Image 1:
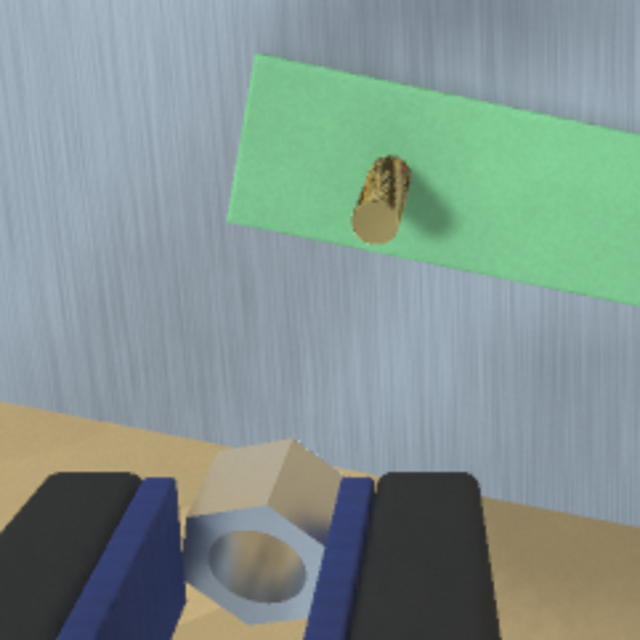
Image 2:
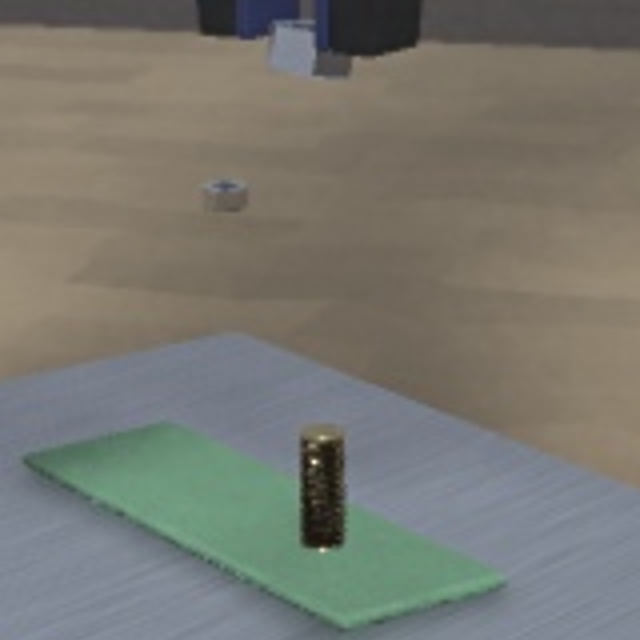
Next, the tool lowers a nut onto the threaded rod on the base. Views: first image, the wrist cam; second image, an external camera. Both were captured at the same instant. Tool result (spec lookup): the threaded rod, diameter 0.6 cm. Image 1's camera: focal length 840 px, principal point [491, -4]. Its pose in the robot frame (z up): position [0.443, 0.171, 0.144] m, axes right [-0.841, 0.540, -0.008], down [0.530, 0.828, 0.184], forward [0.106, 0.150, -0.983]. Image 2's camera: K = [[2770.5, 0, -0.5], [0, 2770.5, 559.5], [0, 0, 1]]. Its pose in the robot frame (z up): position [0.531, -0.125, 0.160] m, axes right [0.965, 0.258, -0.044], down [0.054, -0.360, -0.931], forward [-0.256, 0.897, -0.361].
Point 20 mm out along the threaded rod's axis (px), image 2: [322, 275]
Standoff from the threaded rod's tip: 45.5 mm
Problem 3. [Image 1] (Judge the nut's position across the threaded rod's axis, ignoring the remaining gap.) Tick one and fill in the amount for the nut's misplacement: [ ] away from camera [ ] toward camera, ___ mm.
Toward camera, 2.2 mm
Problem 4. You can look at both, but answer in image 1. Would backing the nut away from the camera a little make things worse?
No
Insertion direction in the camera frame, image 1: [0.01, -0.18, 0.98]
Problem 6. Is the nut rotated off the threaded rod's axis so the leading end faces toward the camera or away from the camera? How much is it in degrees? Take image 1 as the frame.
Toward, 11°
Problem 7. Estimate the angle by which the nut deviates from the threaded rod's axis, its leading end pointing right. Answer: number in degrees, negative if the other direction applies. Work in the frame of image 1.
3
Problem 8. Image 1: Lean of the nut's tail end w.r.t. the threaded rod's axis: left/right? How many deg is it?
Left, 3°
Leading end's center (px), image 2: [306, 71]
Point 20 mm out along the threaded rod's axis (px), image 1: [345, 314]
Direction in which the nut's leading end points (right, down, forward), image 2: [-0.15, 0.93, 0.33]
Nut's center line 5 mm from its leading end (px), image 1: [257, 565]
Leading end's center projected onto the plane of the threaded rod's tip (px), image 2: [307, 433]
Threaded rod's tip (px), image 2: [322, 430]
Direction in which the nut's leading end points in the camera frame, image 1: [0.11, -0.34, 0.93]
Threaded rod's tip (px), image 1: [374, 223]
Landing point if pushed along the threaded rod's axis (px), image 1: [378, 206]
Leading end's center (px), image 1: [284, 494]
